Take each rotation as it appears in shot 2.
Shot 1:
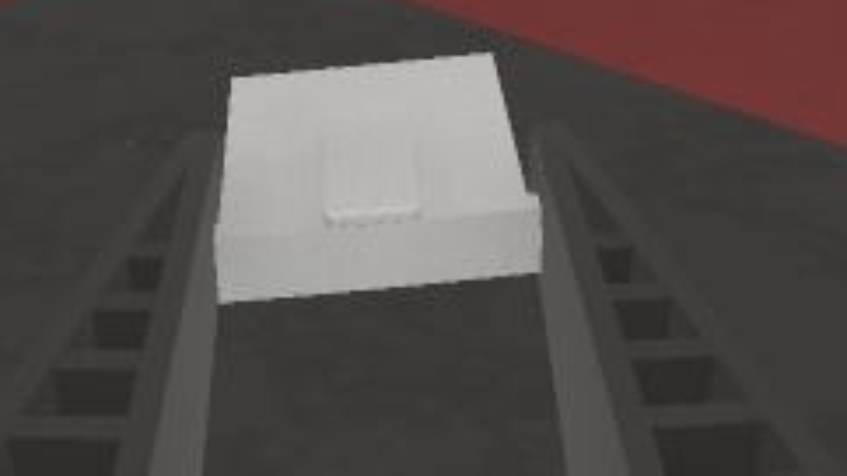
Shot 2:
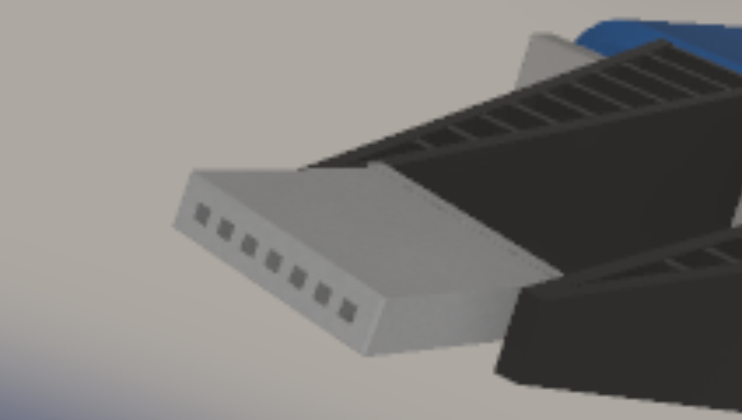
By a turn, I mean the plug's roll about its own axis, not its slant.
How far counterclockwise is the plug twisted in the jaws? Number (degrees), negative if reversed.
-4
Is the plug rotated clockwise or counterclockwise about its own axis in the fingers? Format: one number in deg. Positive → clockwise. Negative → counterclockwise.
4
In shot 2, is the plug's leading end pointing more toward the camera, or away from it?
Toward
